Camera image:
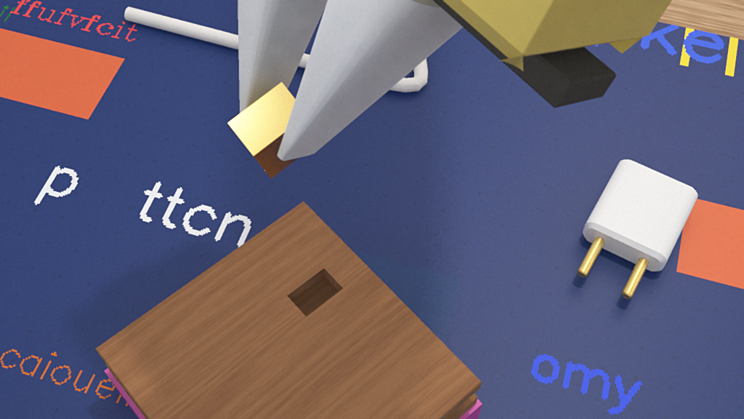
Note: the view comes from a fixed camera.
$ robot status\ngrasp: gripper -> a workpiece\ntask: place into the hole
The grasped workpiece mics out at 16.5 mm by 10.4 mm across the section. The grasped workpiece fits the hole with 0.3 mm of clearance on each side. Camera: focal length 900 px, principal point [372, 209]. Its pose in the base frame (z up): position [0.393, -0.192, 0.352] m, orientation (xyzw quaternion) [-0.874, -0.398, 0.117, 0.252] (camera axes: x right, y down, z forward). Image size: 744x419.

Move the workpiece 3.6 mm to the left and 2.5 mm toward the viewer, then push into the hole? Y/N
No. That move goes the wrong way. Tilt the workpiece's upper end 4.5° to the right and 24.1° away from the viewer, pivoting on its lower end. Twist it 3.2° anticlockwise, as seen from its upper end. Move the workpiece 3.6 mm to the right and 2.5 mm toward the viewer. Then slide it straight in.
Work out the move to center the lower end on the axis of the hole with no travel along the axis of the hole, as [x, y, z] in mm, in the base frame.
[4.1, 1.8, 0.0]
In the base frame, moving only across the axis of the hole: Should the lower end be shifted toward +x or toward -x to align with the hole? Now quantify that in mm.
+x, 4.1 mm
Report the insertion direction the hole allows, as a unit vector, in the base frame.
[0.00, 0.00, -1.00]
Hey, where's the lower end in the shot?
[283, 146]
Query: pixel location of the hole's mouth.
[315, 292]
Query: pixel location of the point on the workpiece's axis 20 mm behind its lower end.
[274, 130]
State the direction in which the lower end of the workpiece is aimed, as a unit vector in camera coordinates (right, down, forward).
[0.02, 0.13, 0.99]
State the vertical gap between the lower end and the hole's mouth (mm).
85.5 mm
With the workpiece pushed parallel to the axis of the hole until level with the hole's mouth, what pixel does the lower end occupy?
[304, 287]
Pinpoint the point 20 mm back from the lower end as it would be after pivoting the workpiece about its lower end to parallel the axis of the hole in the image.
[276, 101]
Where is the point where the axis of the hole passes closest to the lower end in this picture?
[297, 152]
